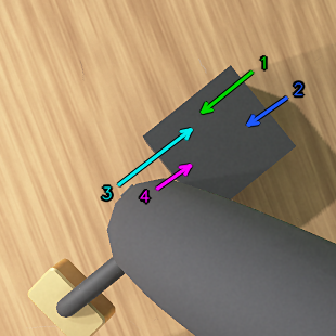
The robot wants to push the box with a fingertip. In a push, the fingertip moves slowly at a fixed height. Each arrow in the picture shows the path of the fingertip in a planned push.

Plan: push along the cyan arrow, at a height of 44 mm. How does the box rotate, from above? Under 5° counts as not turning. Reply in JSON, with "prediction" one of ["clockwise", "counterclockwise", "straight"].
{"prediction": "clockwise"}
